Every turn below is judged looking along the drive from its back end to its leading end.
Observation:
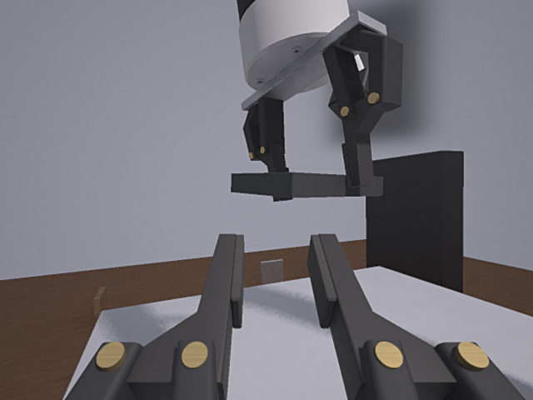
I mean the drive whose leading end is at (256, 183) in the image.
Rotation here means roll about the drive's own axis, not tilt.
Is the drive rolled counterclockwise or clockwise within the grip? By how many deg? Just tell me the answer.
11 degrees counterclockwise
